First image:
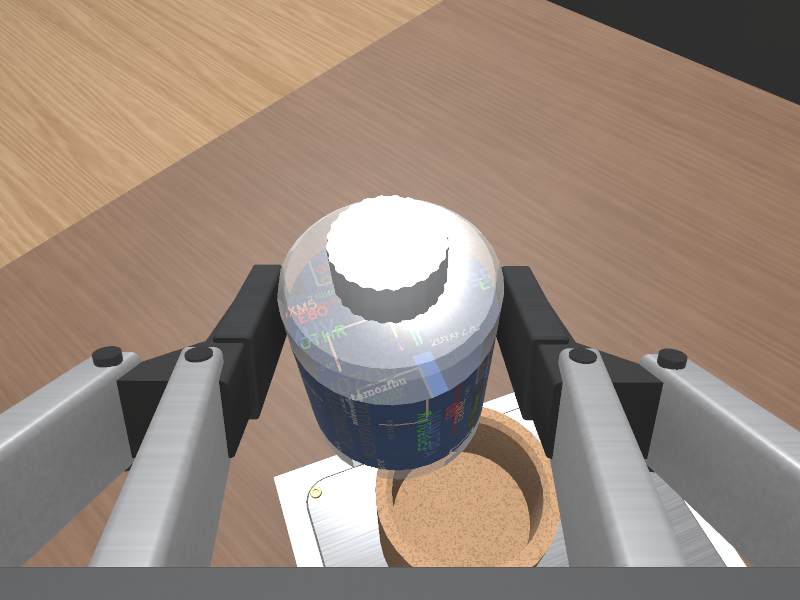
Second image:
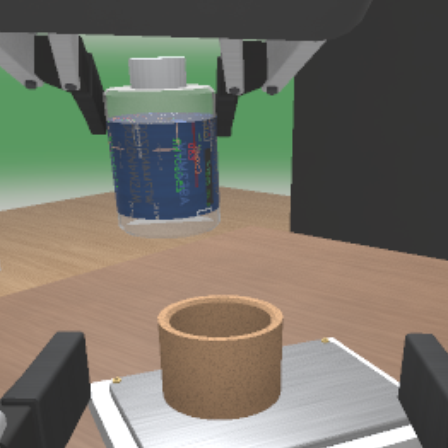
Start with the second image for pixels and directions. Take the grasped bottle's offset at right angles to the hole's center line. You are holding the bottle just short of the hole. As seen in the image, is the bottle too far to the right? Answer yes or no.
No
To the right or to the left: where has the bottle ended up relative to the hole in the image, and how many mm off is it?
To the left, 23.8 mm
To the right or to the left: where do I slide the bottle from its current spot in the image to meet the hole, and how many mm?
To the right, 23.8 mm
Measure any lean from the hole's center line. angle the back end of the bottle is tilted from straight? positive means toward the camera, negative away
+2°
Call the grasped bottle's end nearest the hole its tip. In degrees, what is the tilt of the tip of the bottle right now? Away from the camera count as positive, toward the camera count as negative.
+2°
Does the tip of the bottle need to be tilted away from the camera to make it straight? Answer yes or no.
no
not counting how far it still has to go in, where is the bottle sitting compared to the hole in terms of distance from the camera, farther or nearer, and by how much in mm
farther, 11.9 mm
